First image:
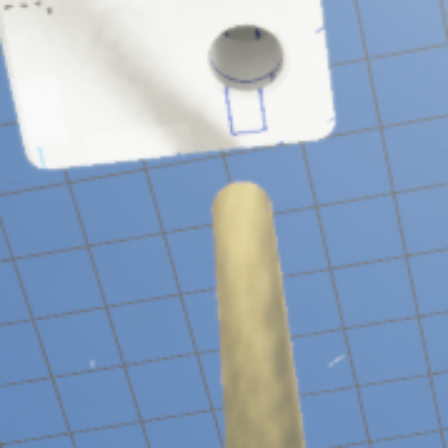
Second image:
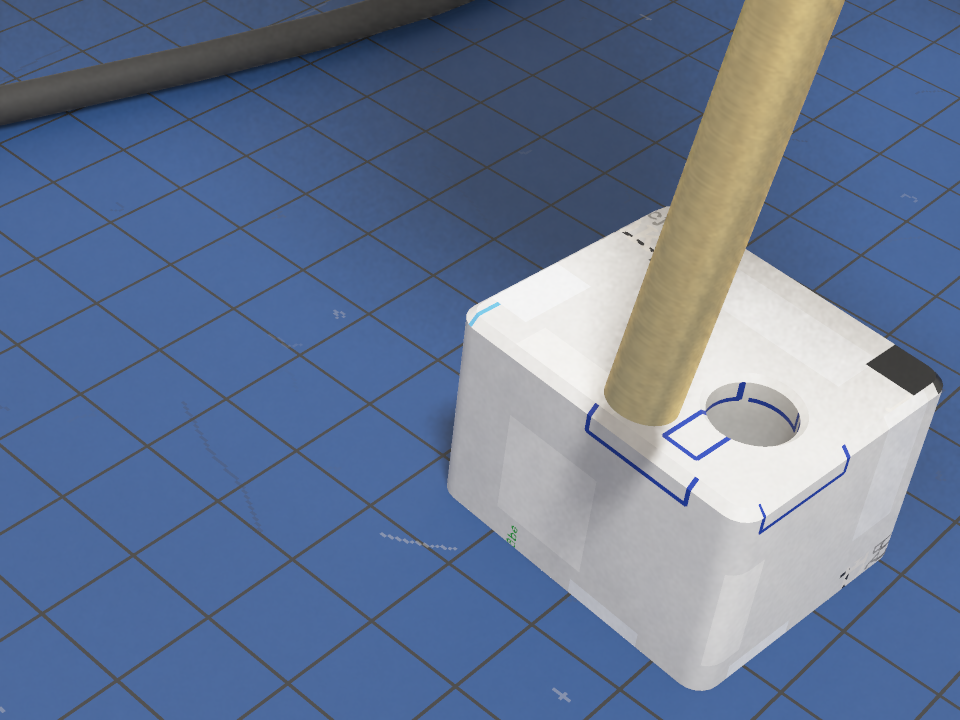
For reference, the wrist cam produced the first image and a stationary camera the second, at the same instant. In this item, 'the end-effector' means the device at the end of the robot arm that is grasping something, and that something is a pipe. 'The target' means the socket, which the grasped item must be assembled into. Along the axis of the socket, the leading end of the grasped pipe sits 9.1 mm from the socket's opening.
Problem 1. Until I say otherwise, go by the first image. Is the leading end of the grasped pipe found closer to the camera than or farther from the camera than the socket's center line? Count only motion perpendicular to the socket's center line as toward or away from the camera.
Farther
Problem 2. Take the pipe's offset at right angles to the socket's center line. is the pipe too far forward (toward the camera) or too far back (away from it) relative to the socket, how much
too far back, 18.1 mm
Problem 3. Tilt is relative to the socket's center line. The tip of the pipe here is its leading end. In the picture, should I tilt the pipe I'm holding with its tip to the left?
No
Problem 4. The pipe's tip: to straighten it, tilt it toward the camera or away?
Toward, by 8.3°.
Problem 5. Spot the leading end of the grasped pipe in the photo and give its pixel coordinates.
(241, 209)
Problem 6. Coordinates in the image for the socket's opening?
(246, 61)
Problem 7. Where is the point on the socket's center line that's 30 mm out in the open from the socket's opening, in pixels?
(248, 194)
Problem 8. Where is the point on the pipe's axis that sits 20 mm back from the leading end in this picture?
(249, 290)
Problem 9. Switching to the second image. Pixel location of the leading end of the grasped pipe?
(642, 399)
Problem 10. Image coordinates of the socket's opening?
(754, 408)
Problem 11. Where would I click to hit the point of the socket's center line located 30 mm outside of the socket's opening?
(811, 191)
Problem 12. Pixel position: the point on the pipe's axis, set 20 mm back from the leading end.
(700, 246)
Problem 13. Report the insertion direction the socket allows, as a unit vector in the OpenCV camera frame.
[-0.09, 0.76, 0.65]
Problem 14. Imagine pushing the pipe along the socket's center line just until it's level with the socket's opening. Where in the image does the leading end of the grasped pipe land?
(629, 462)
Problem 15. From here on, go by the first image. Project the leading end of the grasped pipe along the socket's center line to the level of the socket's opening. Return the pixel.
(241, 169)
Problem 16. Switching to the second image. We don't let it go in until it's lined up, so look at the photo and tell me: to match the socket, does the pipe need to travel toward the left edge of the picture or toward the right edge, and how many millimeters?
Toward the right edge, 12.0 mm
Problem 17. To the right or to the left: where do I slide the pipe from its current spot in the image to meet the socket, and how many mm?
To the right, 12.0 mm
